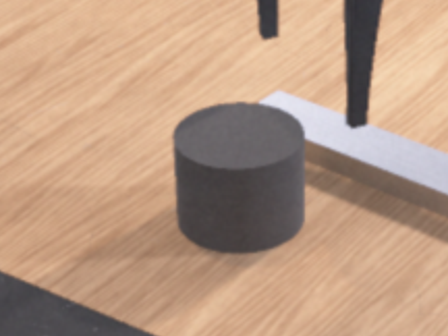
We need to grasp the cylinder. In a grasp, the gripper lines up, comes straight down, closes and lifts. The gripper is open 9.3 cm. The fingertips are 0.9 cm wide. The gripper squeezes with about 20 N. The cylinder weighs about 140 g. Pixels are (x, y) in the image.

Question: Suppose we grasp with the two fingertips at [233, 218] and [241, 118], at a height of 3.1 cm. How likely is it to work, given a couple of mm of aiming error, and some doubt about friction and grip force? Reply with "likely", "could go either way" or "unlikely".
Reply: likely
